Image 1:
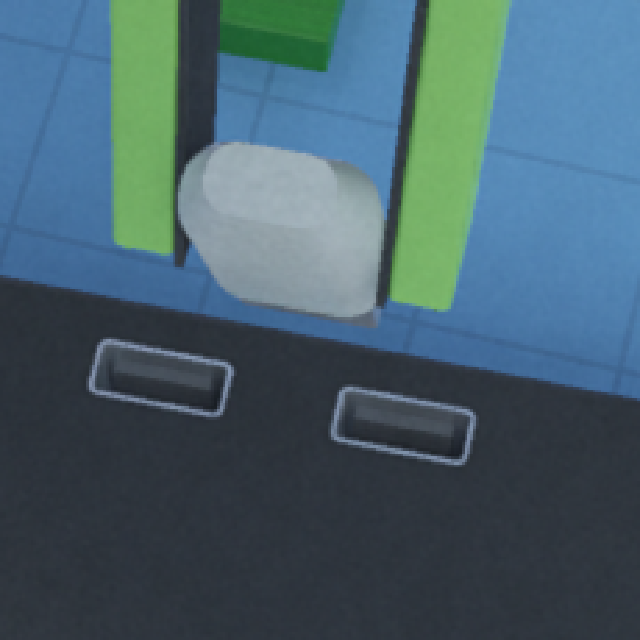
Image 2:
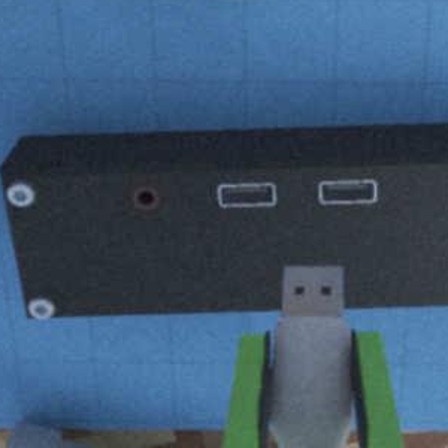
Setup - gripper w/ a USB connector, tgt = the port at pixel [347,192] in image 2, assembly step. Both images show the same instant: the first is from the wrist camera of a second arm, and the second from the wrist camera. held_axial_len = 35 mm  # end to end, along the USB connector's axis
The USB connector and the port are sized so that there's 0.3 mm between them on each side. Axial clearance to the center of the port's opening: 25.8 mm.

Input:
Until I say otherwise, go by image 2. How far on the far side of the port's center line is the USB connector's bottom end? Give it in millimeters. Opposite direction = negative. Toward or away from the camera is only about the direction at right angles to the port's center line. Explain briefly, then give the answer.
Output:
Image 2: tip at (313, 271), port at (347, 192)
Image 1: tip at (314, 290), port at (403, 425)
Let g be the gap along the axis, d the offset away from image 2's camera, and s the offset to the right in image 2
s ≈ -8.8 mm
In image 2 it looks 15.2 mm out along the axis: 0.55 g + 0.83 d + 0.04 s = 15.2
In image 1 it looks 10.4 mm out along the axis: 0.44 g - 0.9 d - 0.04 s = 10.4
Solving: g = 26.0 mm, d = 1.5 mm
=> 1.5

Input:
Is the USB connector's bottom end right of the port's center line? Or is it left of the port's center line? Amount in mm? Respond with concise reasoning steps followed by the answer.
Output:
Tip at (313, 271), port at (347, 192)
Gap along the axis ≈ 25.8 mm
Pushed straight in, it lands at (311, 199)
Its miss has a component of 37.1 px left
Scale that way ≈ 4.19 px/mm
Offset = 37.1 / 4.19 = 8.9 mm
=> Left, 8.9 mm

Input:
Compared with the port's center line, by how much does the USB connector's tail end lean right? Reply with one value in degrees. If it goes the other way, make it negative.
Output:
-3

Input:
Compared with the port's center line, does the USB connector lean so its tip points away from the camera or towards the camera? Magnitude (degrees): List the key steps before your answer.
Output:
If it were straight, the USB connector would be seen about 39° from end-on
It's seen about 57° from end-on
Its tail end leans 57 - 39 = 18° away from the camera, so its tip points towards the camera
=> Towards, 18°

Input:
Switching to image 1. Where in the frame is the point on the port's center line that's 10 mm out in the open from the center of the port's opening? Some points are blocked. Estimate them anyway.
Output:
(409, 377)

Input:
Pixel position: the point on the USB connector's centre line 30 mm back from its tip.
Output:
(277, 204)

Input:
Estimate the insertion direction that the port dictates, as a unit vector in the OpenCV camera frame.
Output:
[0.01, 0.26, 0.97]

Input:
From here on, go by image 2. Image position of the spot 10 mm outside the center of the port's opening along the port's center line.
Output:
(350, 217)

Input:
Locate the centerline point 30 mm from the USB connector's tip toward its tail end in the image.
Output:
(310, 425)

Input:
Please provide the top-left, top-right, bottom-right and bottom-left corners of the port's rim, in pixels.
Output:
(321, 183), (374, 181), (374, 200), (321, 202)

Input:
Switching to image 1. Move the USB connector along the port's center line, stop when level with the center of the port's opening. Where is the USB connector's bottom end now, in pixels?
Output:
(310, 425)
